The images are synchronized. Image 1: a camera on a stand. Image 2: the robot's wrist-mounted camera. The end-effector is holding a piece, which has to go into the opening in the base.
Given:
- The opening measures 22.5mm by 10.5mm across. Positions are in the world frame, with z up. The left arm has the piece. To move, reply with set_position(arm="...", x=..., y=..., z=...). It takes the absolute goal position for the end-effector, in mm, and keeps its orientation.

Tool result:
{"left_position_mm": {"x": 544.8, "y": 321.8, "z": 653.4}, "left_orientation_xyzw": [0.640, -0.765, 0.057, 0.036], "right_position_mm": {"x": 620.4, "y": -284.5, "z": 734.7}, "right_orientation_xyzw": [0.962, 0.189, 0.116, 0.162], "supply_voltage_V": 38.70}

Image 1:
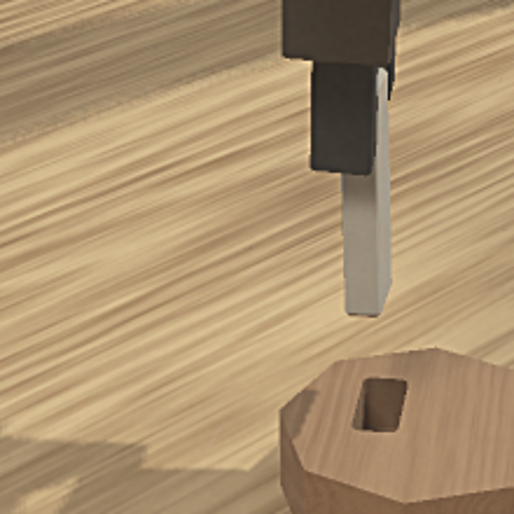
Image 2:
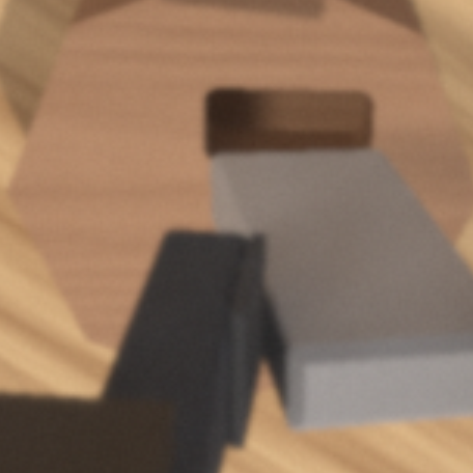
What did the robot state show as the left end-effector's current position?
{"x": 544.8, "y": 321.8, "z": 653.4}
